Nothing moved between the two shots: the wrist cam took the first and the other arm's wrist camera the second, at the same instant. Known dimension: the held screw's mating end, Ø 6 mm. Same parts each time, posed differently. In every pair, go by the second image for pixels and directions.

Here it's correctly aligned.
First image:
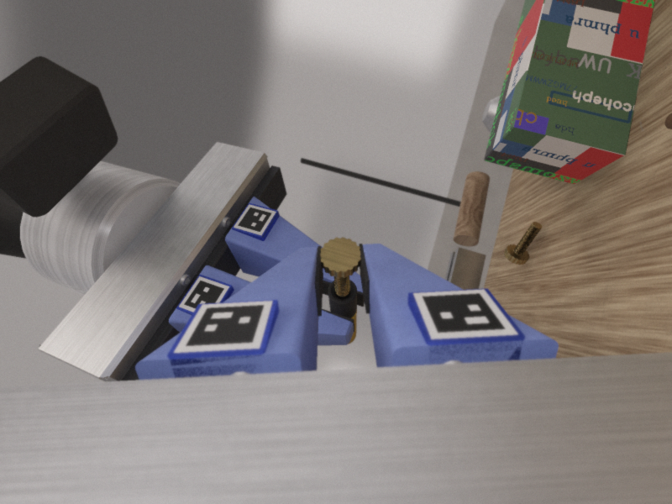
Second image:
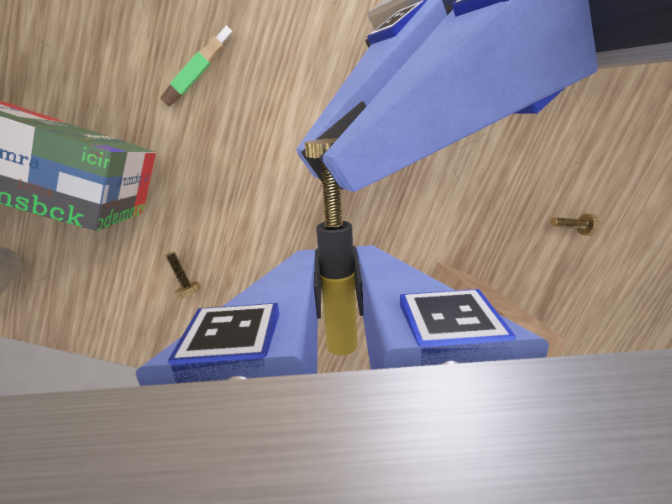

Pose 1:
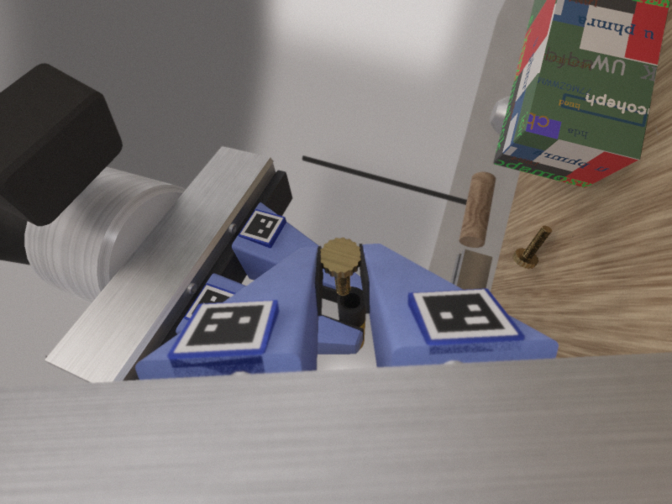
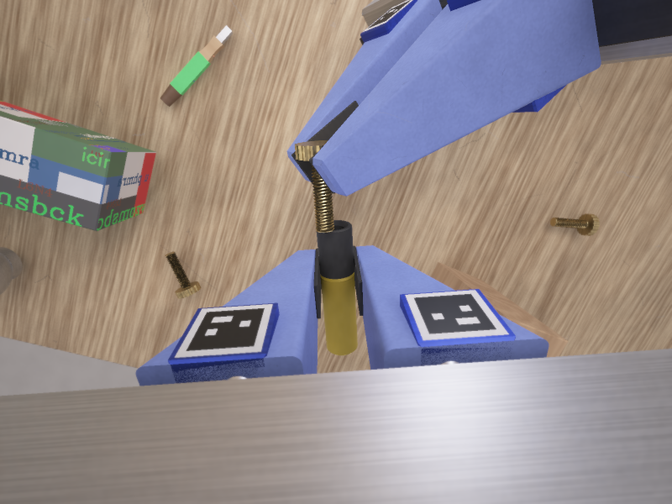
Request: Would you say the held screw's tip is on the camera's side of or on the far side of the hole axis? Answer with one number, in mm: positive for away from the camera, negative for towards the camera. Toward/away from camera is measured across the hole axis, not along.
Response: -5
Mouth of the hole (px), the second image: [333, 225]
